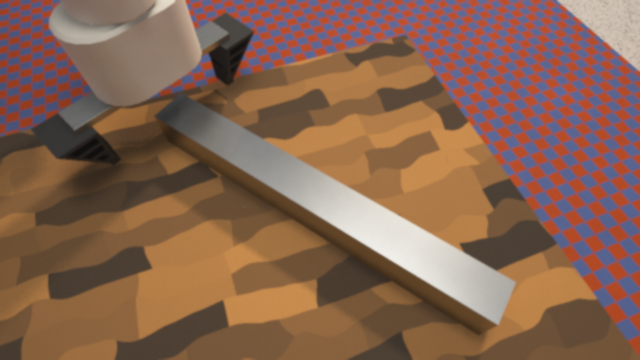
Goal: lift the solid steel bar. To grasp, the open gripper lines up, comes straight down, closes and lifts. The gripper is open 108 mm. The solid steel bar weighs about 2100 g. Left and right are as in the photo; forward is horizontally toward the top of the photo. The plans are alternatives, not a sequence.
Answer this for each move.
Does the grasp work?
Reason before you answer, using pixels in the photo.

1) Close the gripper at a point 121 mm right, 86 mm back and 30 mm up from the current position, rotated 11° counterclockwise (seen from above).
Open fingertips: (266, 249) and (353, 129)
Their height above the table: 41 mm
Way in: clear.
Between the pads: nothing. They close 9 mm short of it.
Answer: No.

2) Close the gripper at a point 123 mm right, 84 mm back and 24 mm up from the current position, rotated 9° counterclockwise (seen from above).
Open fingertips: (267, 248) and (357, 134)
Their height above the table: 35 mm
Way in: clear.
Between the pads: nothing. They close 3 mm short of it.
Answer: No.
